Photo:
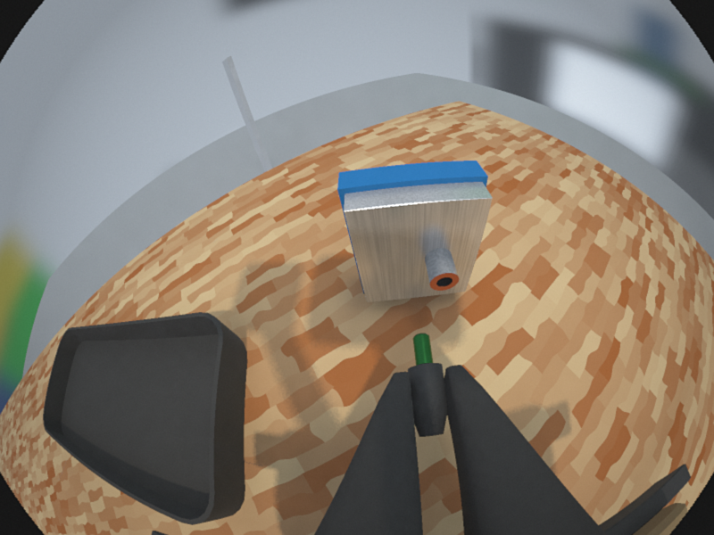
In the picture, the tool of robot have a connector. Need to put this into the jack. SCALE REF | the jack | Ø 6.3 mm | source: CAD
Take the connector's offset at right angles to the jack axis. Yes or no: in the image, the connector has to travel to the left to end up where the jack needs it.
No
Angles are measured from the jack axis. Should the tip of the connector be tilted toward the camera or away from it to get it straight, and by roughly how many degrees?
Away from the camera, 2°
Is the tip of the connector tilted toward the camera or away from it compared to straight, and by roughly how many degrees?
Toward the camera, 2°
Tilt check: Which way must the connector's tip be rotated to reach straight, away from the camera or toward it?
The tip must be rotated 2° away from the camera.
